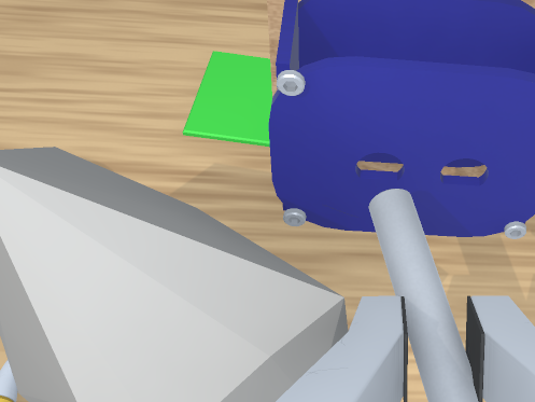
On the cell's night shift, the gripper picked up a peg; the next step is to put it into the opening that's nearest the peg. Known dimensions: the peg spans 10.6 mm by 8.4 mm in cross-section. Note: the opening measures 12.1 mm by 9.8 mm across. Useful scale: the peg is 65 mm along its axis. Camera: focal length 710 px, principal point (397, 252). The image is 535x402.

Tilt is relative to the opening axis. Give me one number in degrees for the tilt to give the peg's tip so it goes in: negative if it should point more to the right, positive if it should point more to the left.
-15°

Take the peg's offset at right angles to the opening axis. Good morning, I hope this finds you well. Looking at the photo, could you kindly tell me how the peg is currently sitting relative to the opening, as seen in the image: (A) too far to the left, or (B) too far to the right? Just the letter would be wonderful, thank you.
B

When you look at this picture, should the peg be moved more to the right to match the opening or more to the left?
left

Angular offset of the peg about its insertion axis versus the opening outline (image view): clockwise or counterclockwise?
counterclockwise

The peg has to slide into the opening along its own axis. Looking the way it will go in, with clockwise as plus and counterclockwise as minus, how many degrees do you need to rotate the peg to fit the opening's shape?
+5°

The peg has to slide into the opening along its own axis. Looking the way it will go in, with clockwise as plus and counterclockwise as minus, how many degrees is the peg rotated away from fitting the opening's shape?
-5°

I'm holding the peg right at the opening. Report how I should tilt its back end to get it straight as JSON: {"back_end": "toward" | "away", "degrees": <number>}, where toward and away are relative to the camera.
{"back_end": "toward", "degrees": 4}
